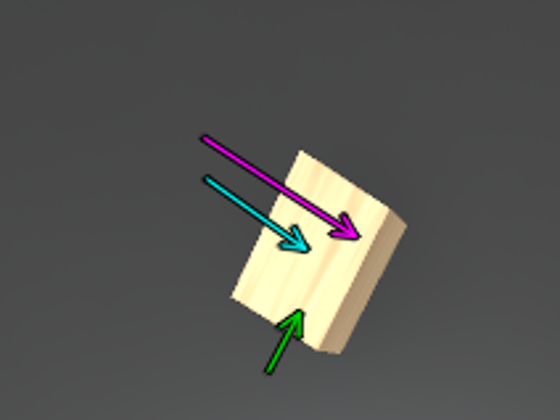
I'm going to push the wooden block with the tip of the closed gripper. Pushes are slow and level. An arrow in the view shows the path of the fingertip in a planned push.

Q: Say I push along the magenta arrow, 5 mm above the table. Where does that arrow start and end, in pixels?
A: From [204, 138] to [355, 236]

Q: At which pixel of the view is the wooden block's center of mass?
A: [321, 259]

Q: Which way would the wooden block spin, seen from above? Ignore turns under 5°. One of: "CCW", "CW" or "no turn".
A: CW
